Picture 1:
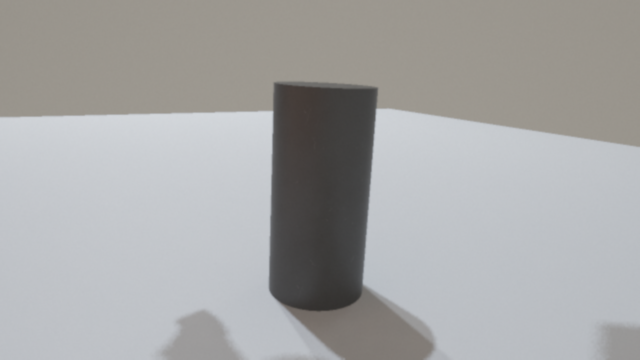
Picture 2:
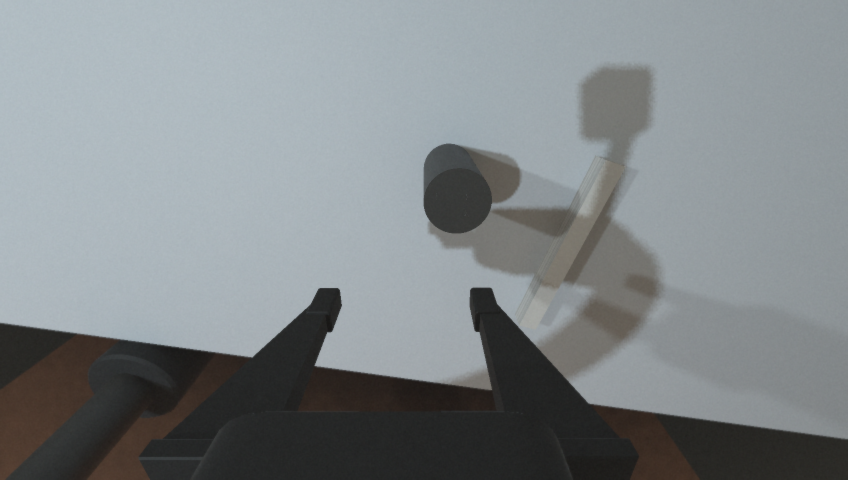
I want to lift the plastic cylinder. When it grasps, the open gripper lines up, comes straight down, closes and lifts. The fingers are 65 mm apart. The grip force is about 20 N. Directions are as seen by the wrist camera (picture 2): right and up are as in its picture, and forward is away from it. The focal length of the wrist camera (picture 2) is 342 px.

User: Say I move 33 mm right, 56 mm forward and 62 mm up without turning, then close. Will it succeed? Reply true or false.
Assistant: true

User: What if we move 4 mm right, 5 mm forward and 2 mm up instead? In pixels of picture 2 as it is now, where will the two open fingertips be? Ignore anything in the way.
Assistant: [351, 291] and [476, 291]

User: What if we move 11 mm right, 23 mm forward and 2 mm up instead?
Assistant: [369, 287] and [482, 286]

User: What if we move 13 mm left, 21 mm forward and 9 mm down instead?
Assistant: [328, 306] and [442, 306]

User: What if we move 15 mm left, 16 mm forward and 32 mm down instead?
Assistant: [320, 351] and [438, 351]

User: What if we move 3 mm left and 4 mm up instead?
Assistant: [335, 288] and [464, 288]

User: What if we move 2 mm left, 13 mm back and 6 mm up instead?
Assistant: [331, 290] and [470, 289]

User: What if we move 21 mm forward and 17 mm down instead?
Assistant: [350, 321] and [464, 320]

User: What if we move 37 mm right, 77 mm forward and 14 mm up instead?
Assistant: [417, 260] and [506, 260]
